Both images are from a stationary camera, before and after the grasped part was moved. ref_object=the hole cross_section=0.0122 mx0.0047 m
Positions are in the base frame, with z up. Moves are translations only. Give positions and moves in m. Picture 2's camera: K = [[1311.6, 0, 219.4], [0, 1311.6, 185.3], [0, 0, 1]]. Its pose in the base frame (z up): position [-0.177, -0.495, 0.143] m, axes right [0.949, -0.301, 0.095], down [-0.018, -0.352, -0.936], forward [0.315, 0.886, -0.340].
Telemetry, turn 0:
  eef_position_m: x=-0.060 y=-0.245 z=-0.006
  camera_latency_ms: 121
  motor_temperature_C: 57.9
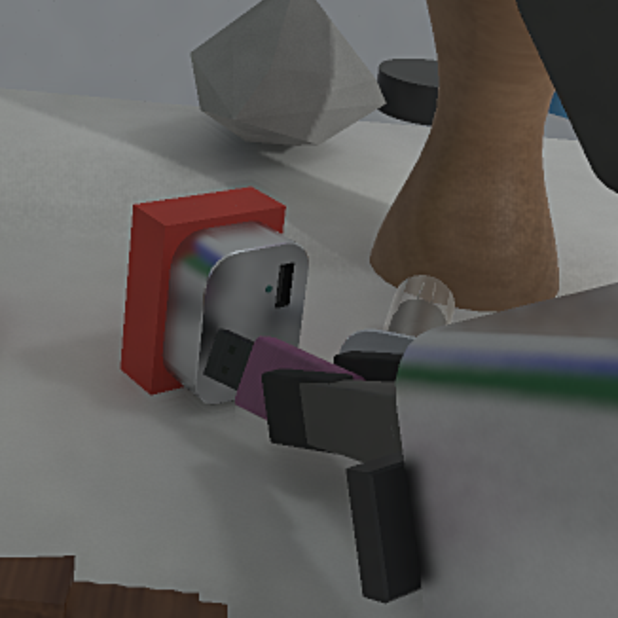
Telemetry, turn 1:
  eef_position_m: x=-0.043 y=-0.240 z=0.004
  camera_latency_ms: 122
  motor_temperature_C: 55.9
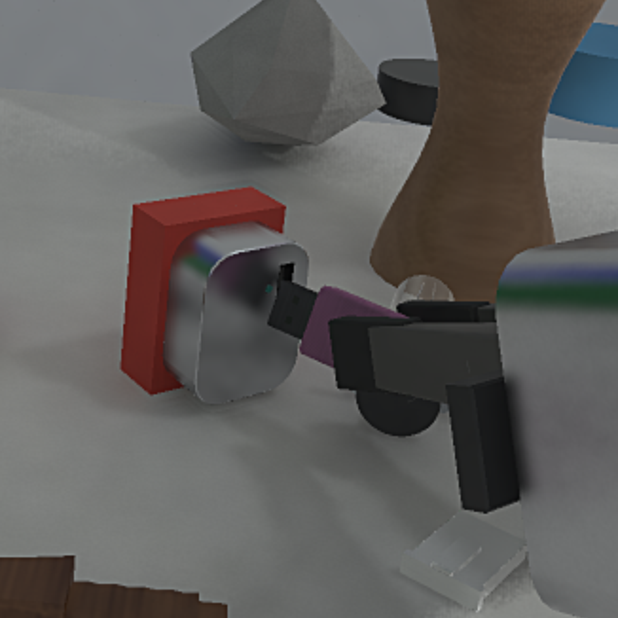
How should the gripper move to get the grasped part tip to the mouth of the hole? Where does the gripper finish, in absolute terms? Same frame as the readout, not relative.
x=-0.040 y=-0.236 z=0.007
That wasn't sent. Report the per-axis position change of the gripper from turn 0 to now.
x=0.017 y=0.005 z=0.010
